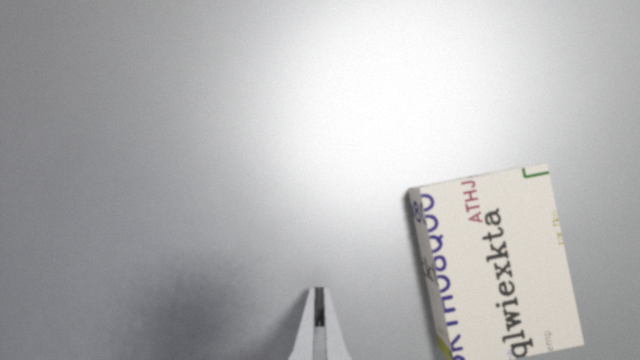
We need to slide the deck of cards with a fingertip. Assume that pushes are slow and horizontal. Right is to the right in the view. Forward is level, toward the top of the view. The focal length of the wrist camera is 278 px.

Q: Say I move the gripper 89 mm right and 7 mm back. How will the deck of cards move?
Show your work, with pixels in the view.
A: The push goes from [319, 295] to [485, 308].
In the view, it goes mostly right.
The center of mass is at [490, 261].
The push's line passes below the center of mass.
Pushing right, below the center of mass, turns it counterclockwise.
Answer: It slides, and turns counterclockwise by about 25° (seen from above).
